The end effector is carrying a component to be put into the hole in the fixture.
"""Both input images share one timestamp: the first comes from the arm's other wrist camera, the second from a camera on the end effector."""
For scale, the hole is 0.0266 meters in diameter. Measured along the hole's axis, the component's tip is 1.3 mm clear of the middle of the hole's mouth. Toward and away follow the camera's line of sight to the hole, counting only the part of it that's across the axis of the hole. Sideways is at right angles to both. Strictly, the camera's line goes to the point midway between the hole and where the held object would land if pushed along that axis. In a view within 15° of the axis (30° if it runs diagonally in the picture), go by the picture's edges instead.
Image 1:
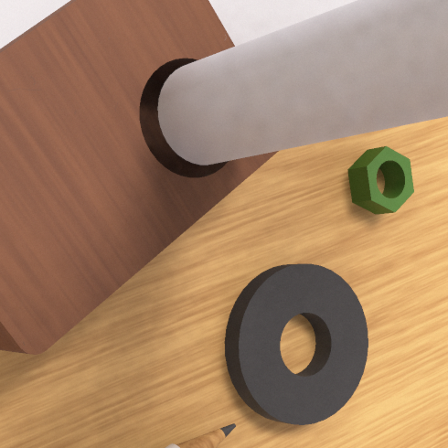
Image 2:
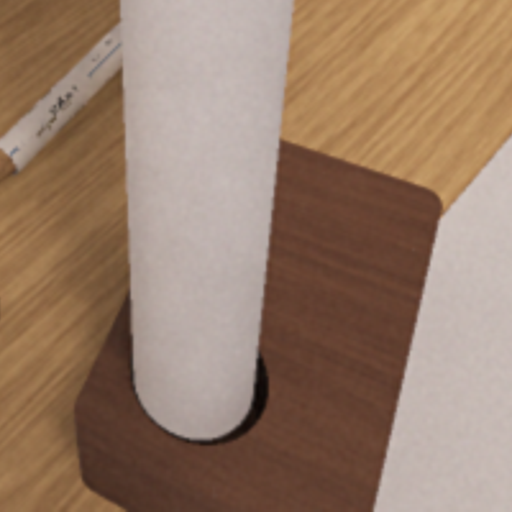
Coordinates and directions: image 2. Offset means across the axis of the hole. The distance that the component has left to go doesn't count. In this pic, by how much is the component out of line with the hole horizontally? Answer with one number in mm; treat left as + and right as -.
+1.1 mm
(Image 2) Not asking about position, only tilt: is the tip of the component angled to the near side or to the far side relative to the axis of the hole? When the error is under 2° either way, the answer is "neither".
neither
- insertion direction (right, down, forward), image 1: [-0.52, -0.05, 0.85]
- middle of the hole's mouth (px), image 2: (198, 374)
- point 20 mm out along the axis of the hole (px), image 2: (200, 317)
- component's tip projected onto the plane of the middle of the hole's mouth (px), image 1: (198, 115)
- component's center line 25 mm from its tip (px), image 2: (194, 305)
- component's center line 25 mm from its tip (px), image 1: (265, 96)
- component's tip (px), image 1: (201, 114)
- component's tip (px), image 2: (192, 378)
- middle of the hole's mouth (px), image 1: (191, 118)
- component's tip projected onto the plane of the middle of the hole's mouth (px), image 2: (192, 382)
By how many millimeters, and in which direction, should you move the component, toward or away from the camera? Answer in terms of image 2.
1.8 mm away from the camera
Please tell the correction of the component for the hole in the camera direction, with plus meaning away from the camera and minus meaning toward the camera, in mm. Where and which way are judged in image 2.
+1.8 mm
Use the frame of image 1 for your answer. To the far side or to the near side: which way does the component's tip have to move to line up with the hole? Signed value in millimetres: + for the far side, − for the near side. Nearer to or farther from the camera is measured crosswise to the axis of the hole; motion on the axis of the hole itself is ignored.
-2.1
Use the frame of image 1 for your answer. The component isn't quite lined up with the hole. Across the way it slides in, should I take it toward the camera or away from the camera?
toward
